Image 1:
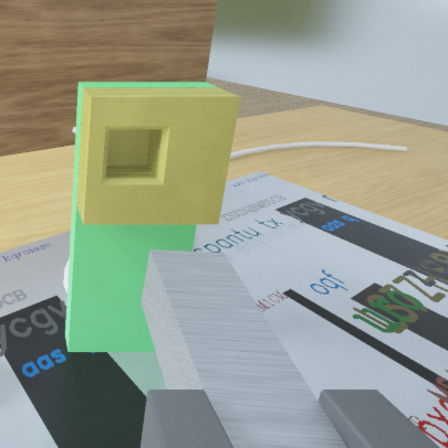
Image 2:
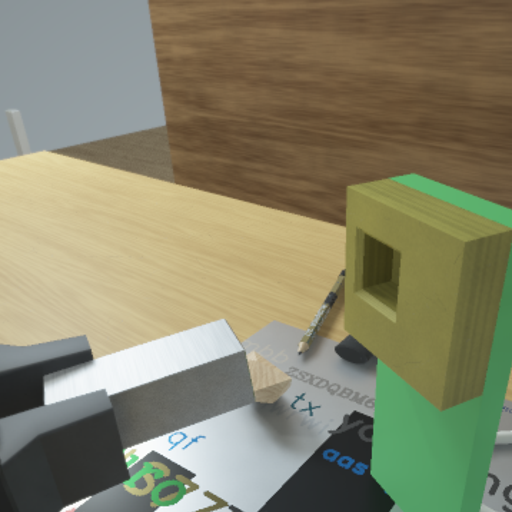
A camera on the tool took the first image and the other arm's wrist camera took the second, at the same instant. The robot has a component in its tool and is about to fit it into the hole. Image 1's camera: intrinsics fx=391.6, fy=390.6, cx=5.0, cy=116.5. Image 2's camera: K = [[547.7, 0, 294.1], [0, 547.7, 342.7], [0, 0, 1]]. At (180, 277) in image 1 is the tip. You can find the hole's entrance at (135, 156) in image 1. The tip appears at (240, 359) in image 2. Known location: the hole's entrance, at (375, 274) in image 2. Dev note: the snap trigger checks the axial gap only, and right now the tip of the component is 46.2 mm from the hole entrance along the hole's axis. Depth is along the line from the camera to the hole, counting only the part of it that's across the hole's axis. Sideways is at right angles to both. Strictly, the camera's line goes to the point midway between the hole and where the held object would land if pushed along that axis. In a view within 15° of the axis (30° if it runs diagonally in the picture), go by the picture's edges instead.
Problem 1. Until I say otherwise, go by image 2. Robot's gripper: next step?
Swing the component's tail end 2 deg toward the top of the picture and 7 deg nearer to the camera, pivoting on its tip. Shift the component 1.4 cm toward the top of the picture and 1.0 cm nearer to the camera. Then slide it straight in.
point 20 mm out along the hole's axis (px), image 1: (154, 179)
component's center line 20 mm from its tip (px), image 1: (210, 344)
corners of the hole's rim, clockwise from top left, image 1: (110, 131), (164, 131), (158, 180), (106, 180)
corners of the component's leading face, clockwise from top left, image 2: (226, 320), (245, 349), (255, 399), (236, 367)
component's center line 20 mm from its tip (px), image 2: (174, 381)
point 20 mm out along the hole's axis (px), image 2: (319, 289)
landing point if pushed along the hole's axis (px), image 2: (371, 319)
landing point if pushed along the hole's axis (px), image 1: (129, 196)
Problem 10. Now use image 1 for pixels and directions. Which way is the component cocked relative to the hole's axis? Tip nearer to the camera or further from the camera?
nearer
